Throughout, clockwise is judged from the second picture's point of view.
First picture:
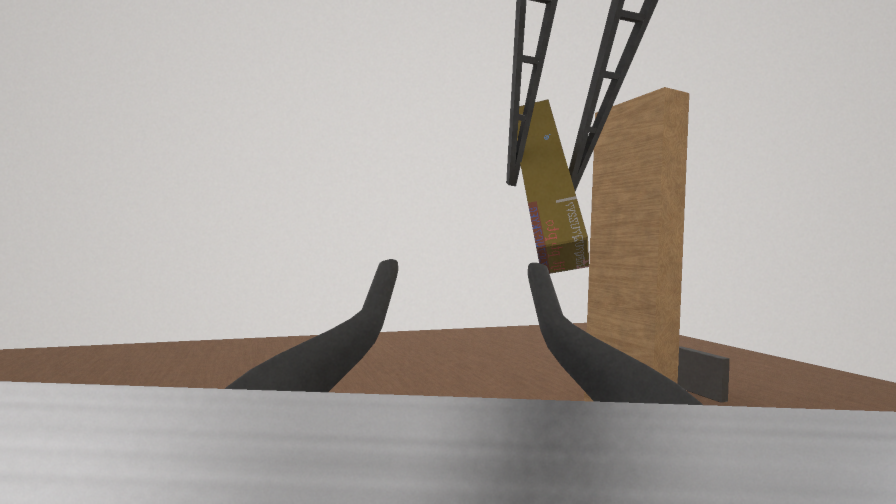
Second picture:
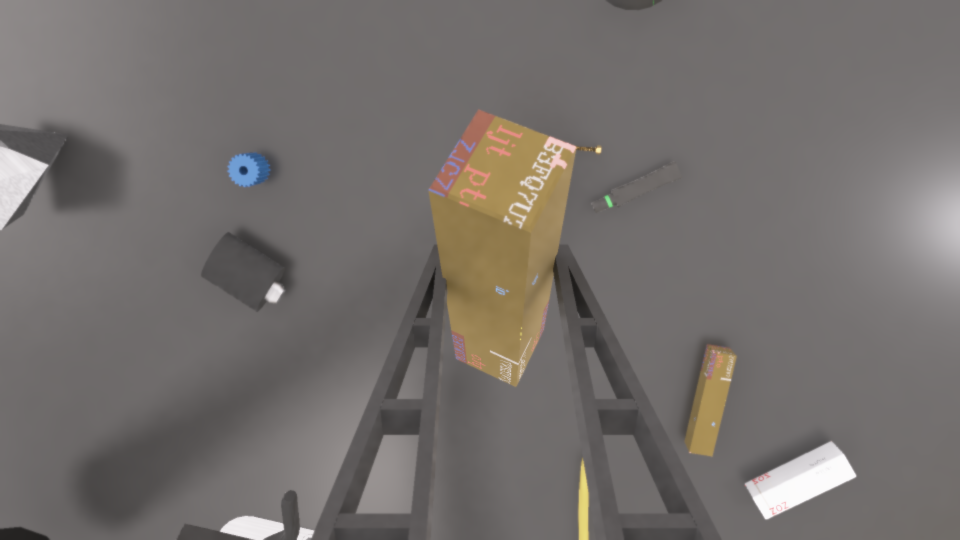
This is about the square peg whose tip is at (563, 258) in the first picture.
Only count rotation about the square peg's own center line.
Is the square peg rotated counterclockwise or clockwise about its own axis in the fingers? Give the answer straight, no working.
Clockwise
